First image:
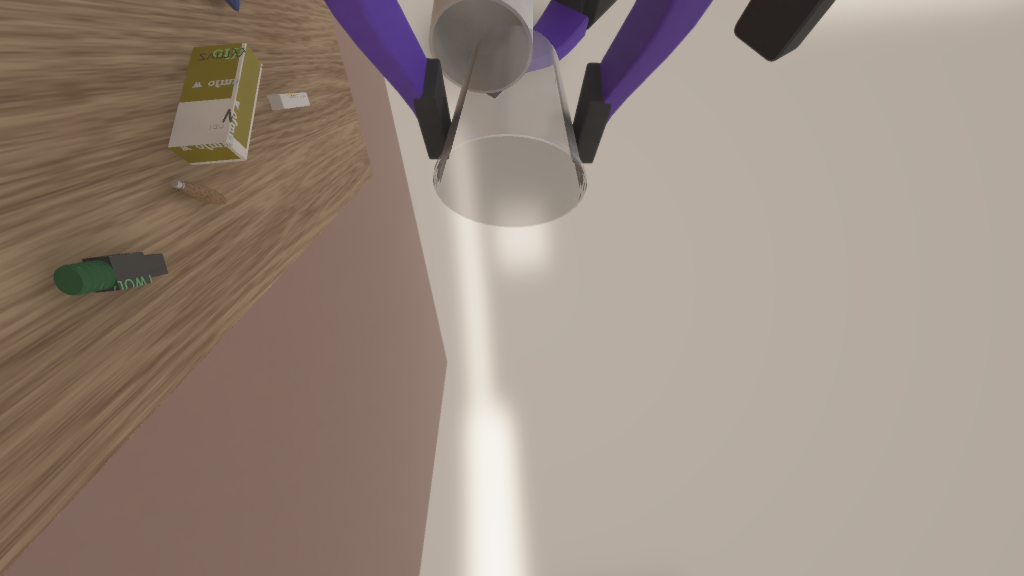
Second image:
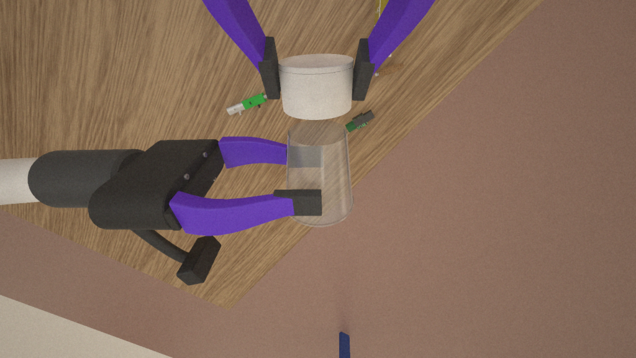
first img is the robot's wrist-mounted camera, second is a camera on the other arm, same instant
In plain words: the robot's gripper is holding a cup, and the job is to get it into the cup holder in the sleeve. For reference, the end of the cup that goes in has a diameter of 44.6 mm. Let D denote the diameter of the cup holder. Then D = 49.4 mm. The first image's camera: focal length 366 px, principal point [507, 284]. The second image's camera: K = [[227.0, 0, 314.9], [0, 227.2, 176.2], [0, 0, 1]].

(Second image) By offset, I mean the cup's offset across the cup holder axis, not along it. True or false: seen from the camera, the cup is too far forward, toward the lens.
True
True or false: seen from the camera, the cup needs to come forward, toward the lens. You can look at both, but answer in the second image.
False
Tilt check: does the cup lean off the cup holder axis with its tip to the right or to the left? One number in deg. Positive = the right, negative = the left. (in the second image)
1
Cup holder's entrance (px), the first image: [481, 50]
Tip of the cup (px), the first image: [514, 70]
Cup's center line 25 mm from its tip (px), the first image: [512, 109]
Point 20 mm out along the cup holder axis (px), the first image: [479, 79]
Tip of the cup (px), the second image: [317, 131]
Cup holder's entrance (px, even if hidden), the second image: [317, 106]
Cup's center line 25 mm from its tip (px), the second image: [317, 159]
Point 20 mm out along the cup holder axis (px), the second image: [317, 130]
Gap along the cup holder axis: 13.0 mm
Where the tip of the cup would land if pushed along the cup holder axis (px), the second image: [316, 114]
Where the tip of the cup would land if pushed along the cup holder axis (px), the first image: [514, 52]
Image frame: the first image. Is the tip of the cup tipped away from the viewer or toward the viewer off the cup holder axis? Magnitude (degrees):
1° away
